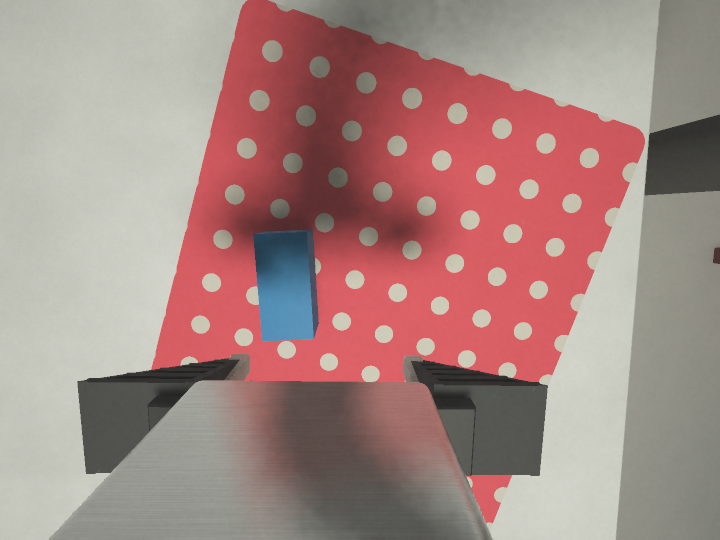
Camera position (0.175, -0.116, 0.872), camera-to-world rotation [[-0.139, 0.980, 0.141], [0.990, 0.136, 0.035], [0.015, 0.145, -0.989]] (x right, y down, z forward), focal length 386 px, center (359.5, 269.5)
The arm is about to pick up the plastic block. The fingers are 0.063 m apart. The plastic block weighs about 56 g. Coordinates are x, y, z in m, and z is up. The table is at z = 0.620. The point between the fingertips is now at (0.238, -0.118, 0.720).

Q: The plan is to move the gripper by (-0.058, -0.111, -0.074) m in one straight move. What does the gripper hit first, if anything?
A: Nothing

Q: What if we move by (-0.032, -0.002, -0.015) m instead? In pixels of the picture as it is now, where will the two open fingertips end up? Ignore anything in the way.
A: (261, 281) and (405, 283)

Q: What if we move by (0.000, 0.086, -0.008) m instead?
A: (450, 380) and (591, 382)
